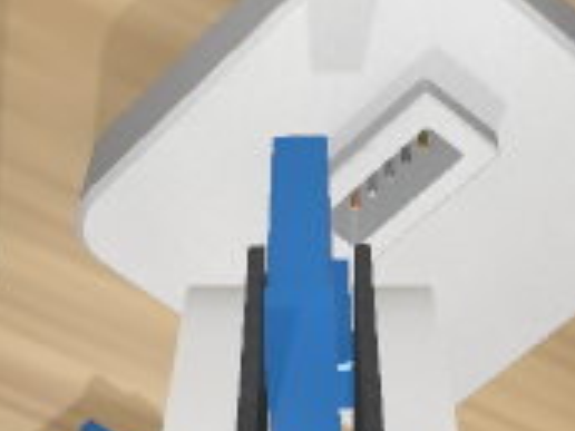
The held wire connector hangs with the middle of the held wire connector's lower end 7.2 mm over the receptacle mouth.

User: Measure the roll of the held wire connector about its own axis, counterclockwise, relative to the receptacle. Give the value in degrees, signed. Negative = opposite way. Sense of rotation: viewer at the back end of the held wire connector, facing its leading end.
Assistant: 45
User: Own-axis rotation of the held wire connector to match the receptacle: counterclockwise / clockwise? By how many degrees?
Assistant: 45° clockwise
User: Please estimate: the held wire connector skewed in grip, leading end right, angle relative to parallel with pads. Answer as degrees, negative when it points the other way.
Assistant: 0
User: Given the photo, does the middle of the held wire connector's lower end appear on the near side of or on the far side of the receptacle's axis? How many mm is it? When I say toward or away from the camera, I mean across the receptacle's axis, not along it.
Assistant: 4.6 mm to the near side
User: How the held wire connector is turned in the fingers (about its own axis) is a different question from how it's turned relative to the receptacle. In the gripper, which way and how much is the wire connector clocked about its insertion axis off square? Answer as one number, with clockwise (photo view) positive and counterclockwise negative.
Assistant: -2°
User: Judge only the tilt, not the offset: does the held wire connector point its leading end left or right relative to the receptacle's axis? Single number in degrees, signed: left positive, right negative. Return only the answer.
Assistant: 0
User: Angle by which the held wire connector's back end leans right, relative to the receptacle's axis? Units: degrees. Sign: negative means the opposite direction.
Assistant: 0
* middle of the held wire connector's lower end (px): [303, 202]
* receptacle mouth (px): [390, 188]
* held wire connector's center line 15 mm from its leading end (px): [303, 322]
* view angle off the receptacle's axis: 39°
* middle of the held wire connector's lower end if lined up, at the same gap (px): [395, 238]
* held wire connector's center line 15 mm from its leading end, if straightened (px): [303, 322]
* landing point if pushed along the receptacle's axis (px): [303, 154]
